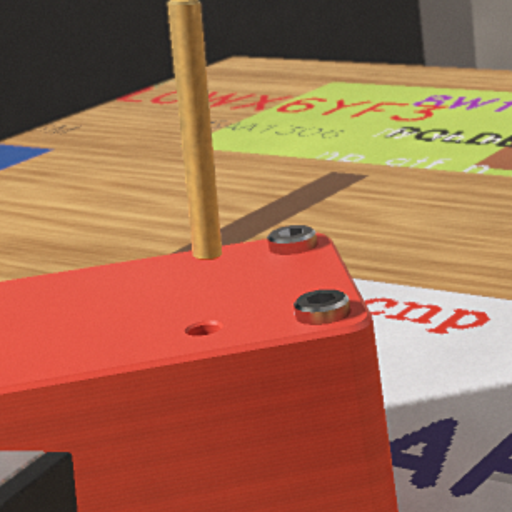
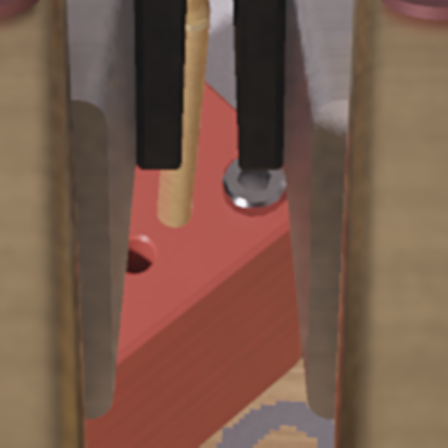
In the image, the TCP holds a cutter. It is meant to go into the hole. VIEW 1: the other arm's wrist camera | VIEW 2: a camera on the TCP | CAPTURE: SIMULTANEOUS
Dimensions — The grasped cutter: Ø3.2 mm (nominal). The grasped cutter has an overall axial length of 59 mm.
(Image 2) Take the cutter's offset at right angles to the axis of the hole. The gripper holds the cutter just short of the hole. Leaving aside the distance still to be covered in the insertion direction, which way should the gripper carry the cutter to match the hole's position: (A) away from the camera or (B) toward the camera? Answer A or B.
A

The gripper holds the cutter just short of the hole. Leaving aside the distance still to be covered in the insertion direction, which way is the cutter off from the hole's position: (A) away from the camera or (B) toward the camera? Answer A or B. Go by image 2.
B

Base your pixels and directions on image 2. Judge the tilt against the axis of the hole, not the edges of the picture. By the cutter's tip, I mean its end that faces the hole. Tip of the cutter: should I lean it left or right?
Right.

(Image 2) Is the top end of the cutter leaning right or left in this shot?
Right.

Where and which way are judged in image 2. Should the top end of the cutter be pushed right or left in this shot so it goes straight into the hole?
Left.

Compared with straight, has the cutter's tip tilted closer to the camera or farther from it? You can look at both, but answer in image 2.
Closer to the camera.

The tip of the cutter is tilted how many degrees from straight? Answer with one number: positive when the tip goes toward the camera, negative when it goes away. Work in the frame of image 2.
+4°

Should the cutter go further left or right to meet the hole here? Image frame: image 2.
left
